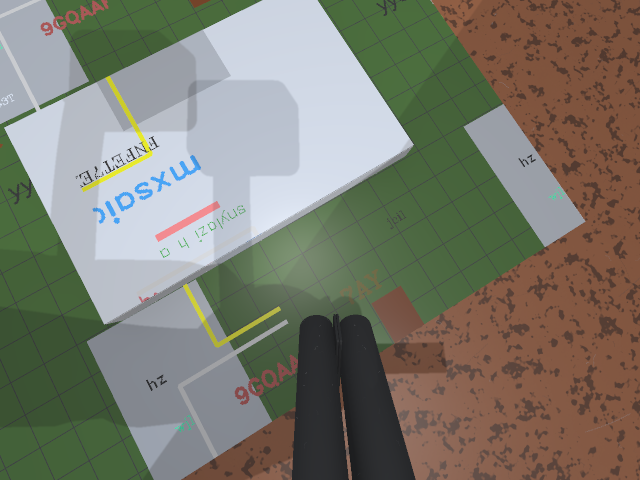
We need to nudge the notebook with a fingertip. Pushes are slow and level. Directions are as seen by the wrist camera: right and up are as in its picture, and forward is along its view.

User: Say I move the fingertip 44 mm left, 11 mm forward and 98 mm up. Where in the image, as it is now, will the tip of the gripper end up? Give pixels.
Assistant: [236, 113]

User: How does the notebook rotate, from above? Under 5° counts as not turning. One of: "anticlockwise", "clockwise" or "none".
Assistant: anticlockwise
